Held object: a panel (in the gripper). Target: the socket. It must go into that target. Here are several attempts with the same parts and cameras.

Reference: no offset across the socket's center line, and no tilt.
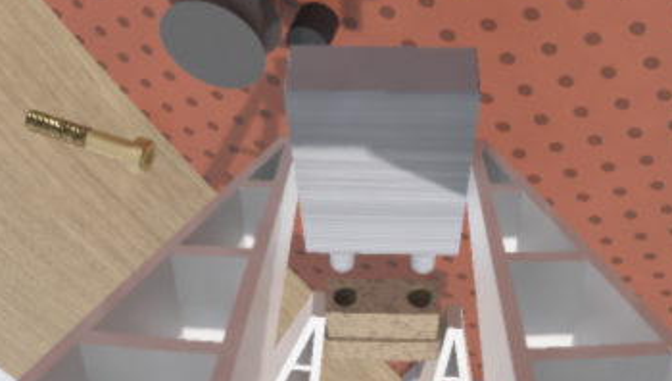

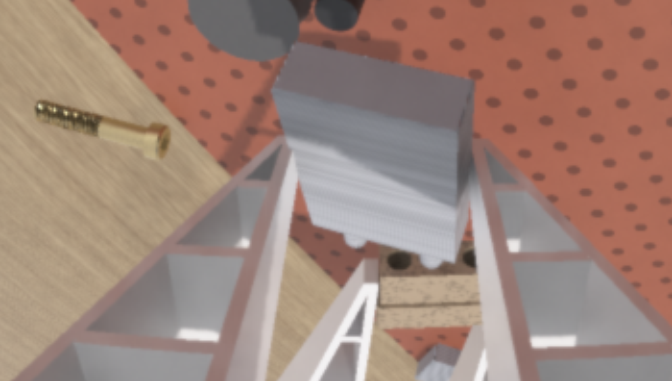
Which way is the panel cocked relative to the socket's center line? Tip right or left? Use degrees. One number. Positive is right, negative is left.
3

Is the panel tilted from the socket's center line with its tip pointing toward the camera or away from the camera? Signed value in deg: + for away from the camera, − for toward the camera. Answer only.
7

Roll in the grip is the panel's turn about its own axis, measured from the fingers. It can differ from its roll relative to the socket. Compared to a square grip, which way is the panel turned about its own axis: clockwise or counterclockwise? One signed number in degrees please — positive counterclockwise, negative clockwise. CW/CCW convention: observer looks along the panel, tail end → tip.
-17

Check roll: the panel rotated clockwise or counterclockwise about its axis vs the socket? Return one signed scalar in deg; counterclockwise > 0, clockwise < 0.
-20

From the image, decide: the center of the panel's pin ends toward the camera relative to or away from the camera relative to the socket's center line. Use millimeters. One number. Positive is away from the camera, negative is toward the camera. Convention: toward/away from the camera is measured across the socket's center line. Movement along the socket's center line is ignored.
-3.4
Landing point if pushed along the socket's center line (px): [393, 265]
